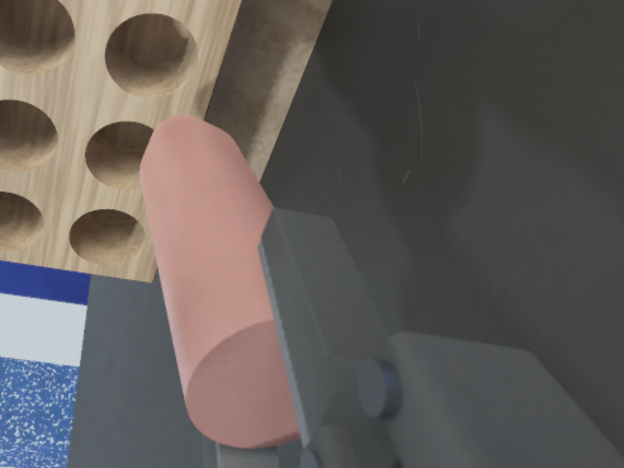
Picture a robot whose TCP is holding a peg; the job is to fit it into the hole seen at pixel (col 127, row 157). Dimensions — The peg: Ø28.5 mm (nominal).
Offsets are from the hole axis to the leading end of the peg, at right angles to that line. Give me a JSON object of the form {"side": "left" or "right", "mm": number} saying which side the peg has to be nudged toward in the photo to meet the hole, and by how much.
{"side": "left", "mm": 17.1}

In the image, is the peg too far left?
No

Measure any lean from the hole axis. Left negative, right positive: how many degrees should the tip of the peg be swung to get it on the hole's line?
7°

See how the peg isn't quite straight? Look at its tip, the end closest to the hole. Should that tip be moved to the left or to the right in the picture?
Right

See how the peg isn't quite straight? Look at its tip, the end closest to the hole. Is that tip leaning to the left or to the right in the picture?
Left

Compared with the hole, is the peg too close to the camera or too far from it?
Too close

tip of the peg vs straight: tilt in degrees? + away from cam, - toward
+6°

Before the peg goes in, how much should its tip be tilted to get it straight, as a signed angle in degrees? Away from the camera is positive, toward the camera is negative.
-6°
